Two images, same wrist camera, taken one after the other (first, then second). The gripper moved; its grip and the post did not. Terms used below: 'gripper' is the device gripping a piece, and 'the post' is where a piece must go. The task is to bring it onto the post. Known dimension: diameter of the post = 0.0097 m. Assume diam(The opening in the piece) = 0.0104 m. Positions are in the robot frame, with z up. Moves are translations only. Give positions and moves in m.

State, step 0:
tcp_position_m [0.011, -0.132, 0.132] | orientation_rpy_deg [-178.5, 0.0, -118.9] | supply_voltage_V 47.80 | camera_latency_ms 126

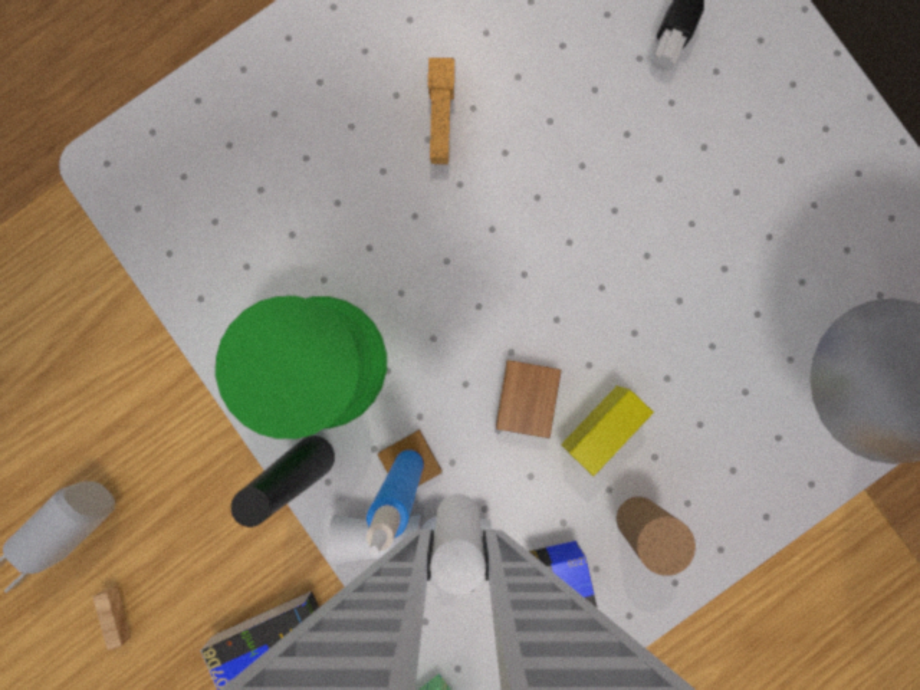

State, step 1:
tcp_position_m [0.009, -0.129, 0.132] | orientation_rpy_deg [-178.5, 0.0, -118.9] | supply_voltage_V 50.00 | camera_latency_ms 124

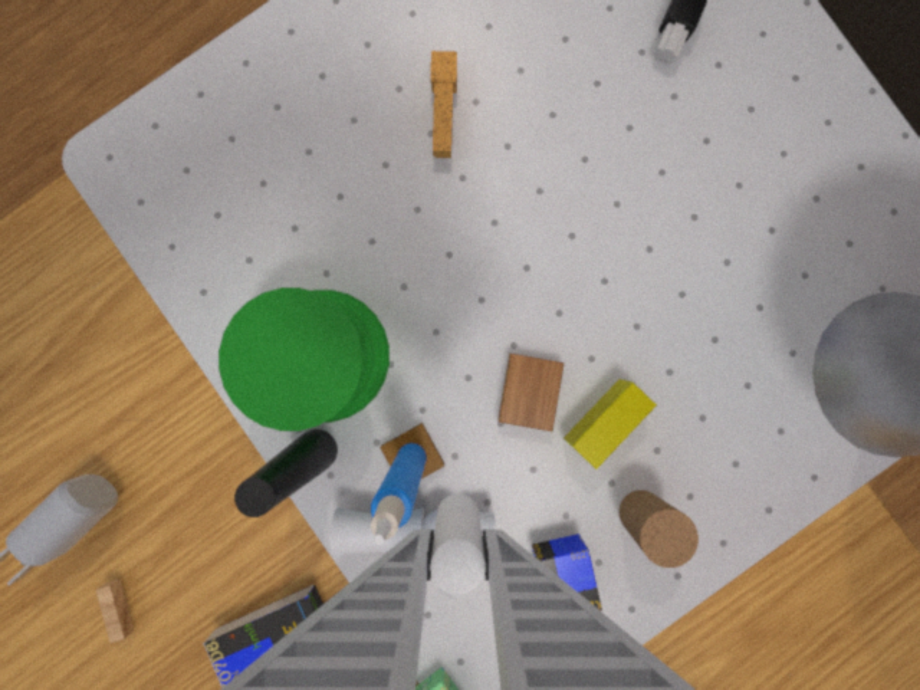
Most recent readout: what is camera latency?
124 ms
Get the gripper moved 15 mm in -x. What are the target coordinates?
[-0.006, -0.129, 0.132]
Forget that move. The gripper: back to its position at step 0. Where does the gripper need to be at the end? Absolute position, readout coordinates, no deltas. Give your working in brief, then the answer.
Now at [0.009, -0.129, 0.132]
Move by [0.002, -0.003, 0.000]
x: 0.009 + 0.002 = 0.011
y: -0.129 - 0.003 = -0.132
z: 0.132 + 0.000 = 0.132
So: [0.011, -0.132, 0.132]
